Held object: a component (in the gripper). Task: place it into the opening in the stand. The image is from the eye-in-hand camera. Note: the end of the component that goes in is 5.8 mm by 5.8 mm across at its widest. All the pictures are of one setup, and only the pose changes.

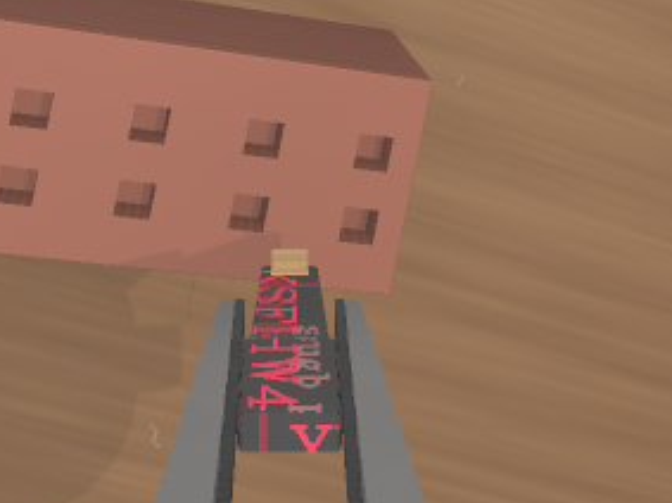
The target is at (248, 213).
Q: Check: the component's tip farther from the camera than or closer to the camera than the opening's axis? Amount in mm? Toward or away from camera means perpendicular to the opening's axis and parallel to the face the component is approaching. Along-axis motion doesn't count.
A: 6.2 mm farther
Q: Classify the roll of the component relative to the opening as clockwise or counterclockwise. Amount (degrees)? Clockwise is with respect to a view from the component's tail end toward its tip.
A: 11 deg counterclockwise
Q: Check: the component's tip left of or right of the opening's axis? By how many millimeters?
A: 4.1 mm right
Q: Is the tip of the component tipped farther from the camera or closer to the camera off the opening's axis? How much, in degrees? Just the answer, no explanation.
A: 4 deg farther
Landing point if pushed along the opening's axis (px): (281, 238)
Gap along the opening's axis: 8.9 mm

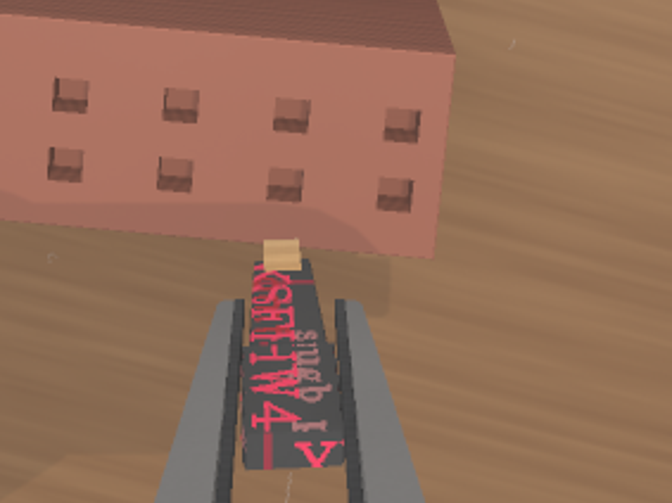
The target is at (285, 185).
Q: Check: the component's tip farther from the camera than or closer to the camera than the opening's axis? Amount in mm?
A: 3.2 mm farther
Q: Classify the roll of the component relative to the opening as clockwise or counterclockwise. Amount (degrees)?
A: 5 deg counterclockwise
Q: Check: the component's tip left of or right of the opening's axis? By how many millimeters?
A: 0.4 mm left
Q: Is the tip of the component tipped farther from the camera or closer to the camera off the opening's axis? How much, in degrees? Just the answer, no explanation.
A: 0 deg
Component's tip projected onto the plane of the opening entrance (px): (282, 201)
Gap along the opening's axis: 16.3 mm
